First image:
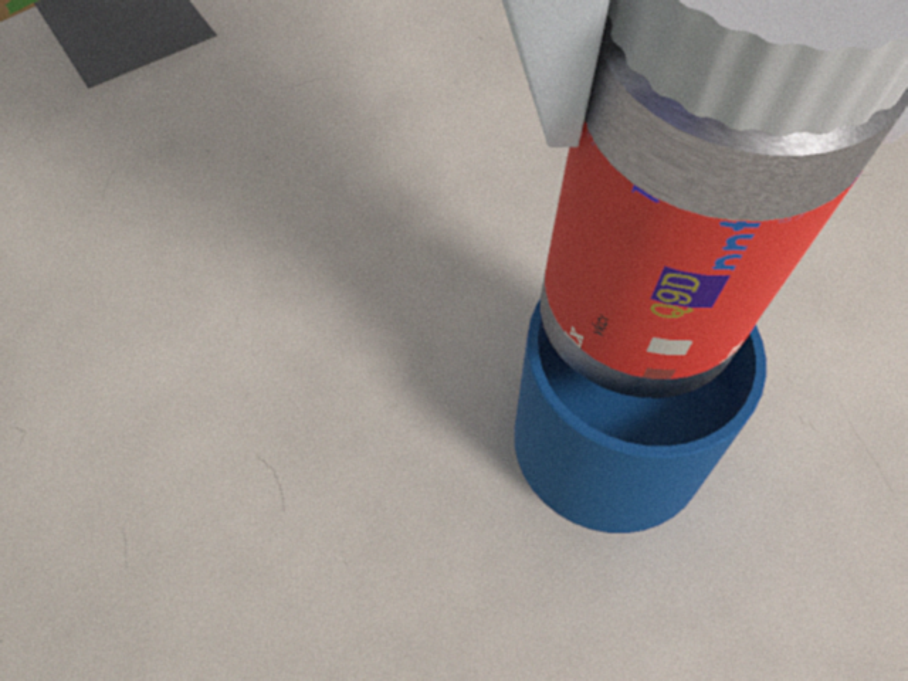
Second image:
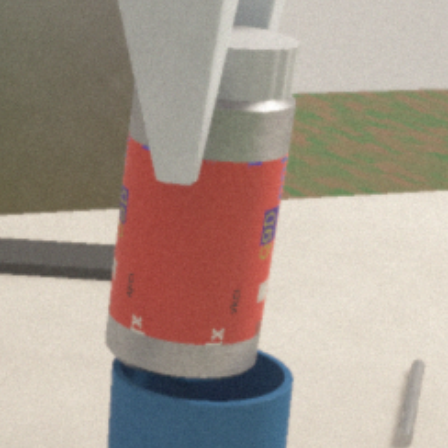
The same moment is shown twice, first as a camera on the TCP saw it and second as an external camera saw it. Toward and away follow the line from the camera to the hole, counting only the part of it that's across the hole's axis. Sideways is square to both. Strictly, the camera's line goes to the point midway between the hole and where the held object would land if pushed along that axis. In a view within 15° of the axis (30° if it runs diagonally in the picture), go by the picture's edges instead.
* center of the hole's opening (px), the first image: (646, 346)
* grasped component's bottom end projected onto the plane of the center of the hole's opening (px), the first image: (634, 321)
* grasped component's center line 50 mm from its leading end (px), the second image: (204, 169)
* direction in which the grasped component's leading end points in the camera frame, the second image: [-0.09, 0.93, 0.36]
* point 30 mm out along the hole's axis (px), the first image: (681, 255)
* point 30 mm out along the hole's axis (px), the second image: (210, 259)

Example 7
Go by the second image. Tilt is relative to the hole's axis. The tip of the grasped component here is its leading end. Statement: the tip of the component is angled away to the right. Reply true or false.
false

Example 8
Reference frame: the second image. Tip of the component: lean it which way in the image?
Right

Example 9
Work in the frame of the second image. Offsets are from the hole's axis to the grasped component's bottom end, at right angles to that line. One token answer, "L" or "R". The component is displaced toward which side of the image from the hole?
L

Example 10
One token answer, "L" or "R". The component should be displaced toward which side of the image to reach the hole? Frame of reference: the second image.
R
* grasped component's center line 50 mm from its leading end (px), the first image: (710, 139)

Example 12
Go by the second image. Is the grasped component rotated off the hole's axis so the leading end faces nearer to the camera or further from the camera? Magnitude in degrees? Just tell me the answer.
0°

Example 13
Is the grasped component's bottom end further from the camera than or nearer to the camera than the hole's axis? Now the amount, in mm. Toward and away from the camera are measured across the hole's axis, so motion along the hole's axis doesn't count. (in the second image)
further, 0.1 mm

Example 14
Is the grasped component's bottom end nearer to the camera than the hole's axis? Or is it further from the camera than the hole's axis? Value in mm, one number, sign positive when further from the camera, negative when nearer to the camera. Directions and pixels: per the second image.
0.1
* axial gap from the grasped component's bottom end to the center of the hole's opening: 3.5 mm
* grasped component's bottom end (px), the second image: (179, 354)
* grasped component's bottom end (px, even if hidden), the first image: (638, 311)
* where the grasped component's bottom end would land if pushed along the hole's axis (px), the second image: (178, 367)
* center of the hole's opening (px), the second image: (202, 369)
